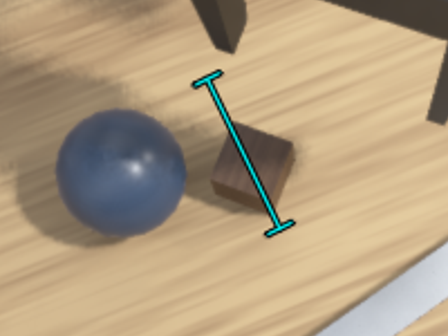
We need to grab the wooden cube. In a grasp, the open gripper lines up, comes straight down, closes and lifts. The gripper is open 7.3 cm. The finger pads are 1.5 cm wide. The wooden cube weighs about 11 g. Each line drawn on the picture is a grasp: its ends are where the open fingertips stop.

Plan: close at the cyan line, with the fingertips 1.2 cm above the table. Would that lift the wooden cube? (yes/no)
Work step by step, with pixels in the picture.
Open fingertips: (207, 79) and (279, 228)
Way in: clear.
The fingers overlap it by 1.4 cm from their tips.
Width at the pads: 3.7 cm
Once gripped, the pads press on it head-on.
Weight: about 11 g
Center of mass: (253, 169), 0.1 cm horizontally from the middle of where it's gripped
The pads can hold that.
Answer: yes
